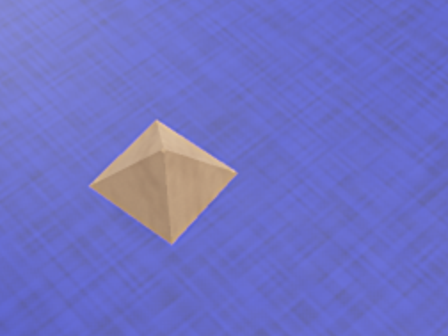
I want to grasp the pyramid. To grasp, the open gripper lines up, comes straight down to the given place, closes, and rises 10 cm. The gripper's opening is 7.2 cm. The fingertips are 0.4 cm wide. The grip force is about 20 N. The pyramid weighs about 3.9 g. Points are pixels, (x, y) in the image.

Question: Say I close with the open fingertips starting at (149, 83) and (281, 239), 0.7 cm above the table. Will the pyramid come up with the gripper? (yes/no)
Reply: no
